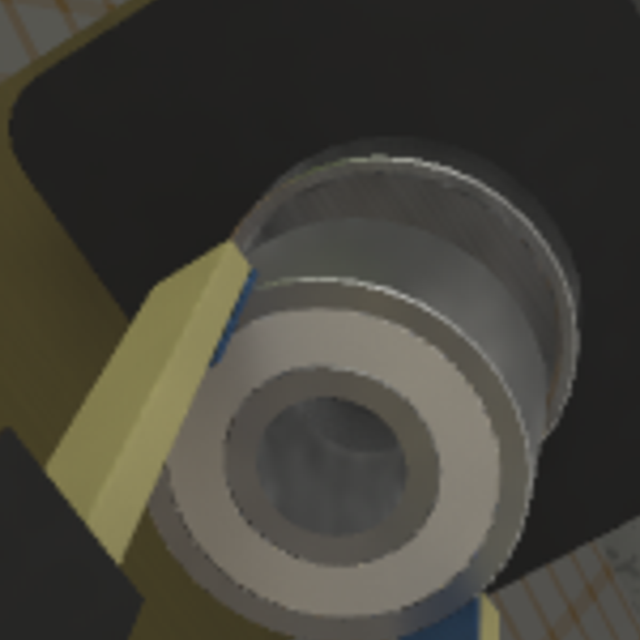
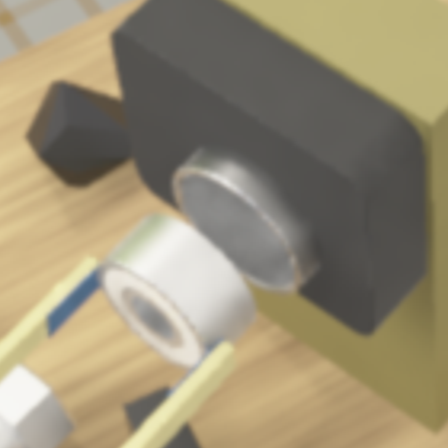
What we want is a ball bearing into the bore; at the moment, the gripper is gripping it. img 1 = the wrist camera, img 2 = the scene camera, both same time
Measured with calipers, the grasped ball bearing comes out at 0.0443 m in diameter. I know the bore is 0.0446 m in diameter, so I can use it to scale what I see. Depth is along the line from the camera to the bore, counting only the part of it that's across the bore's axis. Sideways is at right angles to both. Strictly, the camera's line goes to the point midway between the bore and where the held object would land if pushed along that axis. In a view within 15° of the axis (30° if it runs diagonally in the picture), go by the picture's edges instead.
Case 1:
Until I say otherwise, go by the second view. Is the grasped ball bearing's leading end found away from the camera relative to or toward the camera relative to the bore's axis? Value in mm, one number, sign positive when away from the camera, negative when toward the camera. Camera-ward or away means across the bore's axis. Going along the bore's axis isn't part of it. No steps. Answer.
0.0
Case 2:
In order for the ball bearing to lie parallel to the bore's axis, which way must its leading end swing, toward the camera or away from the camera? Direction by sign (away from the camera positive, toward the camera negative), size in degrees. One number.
0
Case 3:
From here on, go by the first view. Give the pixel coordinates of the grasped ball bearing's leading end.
(366, 390)
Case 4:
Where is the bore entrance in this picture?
(389, 338)
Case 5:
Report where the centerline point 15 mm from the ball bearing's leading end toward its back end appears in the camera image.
(341, 445)
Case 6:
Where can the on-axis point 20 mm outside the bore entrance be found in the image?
(360, 402)
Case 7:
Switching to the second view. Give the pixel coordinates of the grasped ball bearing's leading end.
(199, 270)
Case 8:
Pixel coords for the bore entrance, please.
(235, 232)
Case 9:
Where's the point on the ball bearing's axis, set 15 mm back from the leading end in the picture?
(165, 305)
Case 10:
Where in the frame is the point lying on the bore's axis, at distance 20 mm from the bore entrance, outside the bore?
(191, 278)
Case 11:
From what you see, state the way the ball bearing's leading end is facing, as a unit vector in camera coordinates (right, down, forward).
[0.63, -0.64, 0.44]
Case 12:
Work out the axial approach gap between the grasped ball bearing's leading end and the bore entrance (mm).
16.4
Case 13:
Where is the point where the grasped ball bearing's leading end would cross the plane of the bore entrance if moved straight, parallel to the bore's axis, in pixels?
(235, 232)
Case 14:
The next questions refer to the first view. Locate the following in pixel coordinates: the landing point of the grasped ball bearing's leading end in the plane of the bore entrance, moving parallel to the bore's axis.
(389, 338)
